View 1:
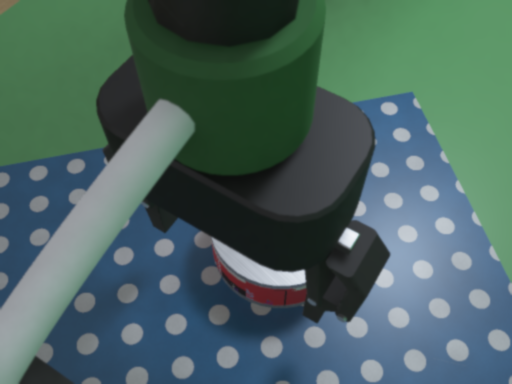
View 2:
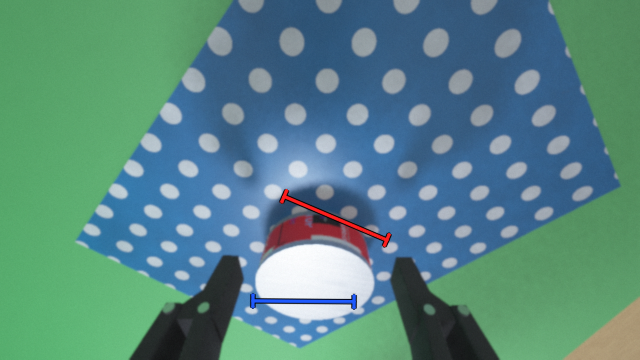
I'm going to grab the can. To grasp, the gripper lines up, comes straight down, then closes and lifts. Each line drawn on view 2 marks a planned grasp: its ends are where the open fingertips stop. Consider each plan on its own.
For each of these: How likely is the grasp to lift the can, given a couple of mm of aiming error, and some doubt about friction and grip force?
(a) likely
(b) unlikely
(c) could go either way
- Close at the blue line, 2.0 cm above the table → b
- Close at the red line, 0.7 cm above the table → b
